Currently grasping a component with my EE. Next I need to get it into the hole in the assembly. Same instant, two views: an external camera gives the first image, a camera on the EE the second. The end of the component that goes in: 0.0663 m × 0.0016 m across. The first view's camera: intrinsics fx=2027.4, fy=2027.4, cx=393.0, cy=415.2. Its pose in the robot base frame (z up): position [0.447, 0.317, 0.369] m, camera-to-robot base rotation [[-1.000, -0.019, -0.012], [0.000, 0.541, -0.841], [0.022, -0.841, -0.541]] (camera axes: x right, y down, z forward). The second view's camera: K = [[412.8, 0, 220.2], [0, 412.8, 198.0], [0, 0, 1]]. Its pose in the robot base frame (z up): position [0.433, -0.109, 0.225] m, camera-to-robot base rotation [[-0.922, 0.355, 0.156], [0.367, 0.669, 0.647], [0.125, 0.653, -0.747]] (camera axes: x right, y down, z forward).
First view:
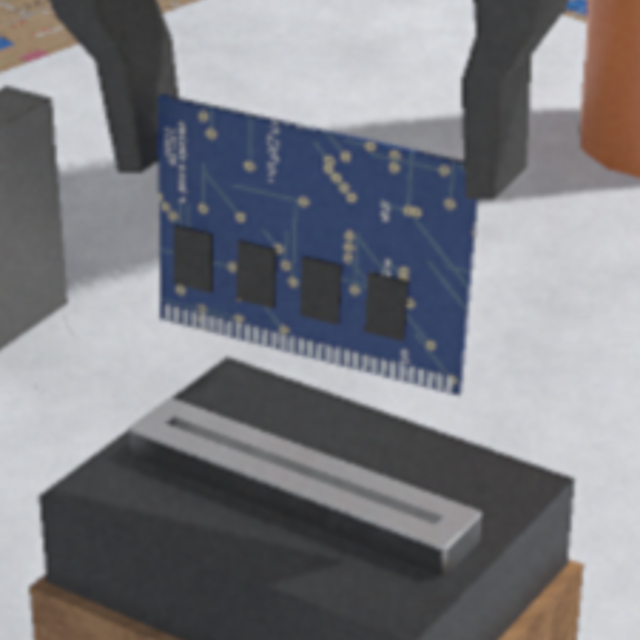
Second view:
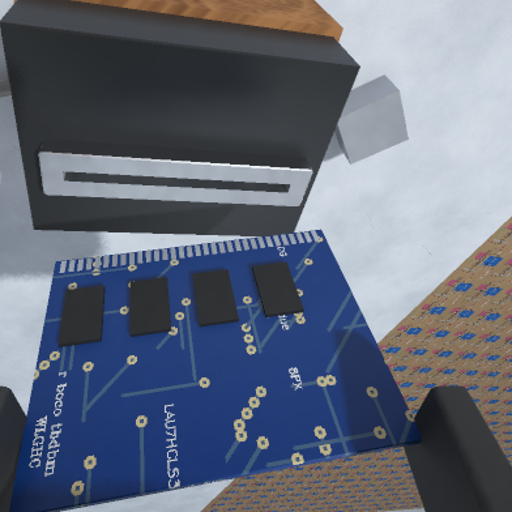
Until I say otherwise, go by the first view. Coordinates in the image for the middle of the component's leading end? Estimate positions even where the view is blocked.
(307, 355)
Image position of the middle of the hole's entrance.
(299, 468)
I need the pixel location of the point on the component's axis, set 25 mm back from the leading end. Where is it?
(311, 247)
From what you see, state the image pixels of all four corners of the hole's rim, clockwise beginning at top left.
(164, 423), (174, 416), (443, 516), (435, 524)
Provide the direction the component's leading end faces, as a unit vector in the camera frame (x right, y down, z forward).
[-0.06, 0.84, 0.54]
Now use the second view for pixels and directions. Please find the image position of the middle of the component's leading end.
(193, 246)
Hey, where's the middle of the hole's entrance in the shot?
(182, 182)
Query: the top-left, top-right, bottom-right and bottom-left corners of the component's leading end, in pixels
(60, 260), (316, 229), (315, 233), (62, 264)
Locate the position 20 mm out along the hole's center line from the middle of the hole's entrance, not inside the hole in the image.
(187, 229)
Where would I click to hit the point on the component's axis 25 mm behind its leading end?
(206, 335)
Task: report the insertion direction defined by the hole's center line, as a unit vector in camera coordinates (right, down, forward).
[-0.13, -0.65, 0.75]
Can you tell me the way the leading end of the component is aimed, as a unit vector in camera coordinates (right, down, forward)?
[-0.16, -0.64, 0.75]
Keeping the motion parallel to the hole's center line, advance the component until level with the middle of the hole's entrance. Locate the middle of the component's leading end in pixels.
(186, 179)
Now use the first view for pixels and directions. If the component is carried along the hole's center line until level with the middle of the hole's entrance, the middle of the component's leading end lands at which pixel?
(307, 466)
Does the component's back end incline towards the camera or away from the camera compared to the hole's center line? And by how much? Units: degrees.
0.3° towards
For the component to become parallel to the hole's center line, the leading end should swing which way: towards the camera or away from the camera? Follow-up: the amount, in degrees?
0.3° towards
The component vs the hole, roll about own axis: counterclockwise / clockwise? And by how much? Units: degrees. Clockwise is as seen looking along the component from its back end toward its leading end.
10.1° counterclockwise
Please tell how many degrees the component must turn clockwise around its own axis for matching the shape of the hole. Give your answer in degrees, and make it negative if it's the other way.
+10.1
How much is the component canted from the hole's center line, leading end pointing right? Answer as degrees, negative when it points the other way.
-1.9
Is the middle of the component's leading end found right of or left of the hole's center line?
Right
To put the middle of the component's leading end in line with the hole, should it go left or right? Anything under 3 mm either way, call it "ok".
ok
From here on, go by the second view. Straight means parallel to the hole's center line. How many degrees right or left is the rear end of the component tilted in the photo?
1.9° right.
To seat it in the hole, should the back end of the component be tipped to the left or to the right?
left
